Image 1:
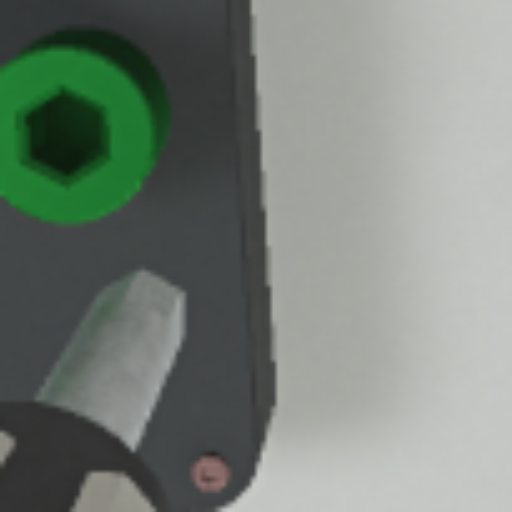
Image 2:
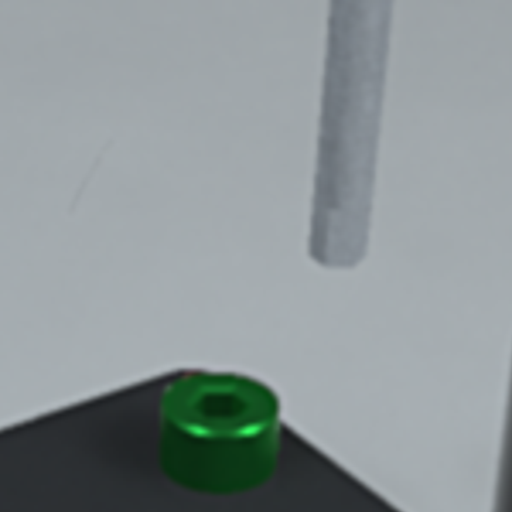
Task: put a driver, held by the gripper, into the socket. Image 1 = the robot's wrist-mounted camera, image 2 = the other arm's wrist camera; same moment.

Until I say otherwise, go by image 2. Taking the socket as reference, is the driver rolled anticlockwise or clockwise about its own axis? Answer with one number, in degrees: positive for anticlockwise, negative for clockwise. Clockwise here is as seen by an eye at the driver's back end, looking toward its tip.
-3
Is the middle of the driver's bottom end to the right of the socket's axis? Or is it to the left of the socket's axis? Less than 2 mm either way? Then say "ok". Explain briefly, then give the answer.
Tip at (337, 258), socket at (220, 401)
Gap along the axis ≈ 26.6 mm
Pushed straight in, it lands at (322, 411)
Its miss has a component of 101.9 px to the right
Scale that way ≈ 6.44 px/mm
Offset = 101.9 / 6.44 = 15.8 mm
Answer: Right
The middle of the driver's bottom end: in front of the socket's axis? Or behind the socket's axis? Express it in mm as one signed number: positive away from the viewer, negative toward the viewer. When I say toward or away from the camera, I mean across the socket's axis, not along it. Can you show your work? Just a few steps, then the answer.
Image 2: tip at (337, 258), socket at (220, 401)
Image 1: tip at (142, 312), socket at (63, 135)
Let g be the gap along the axis, d the offset away from image 2's camera, and s the offset to the right in image 2
s ≈ 15.8 mm
In image 2 it looks 21.7 mm out along the axis: 0.85 g + 0.53 d - 0.01 s = 21.7
In image 1 it looks 7.6 mm out along the axis: 0.29 g - 0.95 d - 0.09 s = 7.6
Solving: g = 26.6 mm, d = -1.4 mm
Answer: -1.4
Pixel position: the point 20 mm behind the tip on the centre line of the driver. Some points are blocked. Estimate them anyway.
(349, 131)
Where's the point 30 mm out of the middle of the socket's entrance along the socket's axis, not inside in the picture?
(231, 227)
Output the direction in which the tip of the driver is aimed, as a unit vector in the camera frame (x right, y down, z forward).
[0.02, 0.77, 0.64]
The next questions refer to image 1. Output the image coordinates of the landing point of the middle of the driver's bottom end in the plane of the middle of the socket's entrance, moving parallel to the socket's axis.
(182, 233)
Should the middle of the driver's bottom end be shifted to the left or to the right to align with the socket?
Left
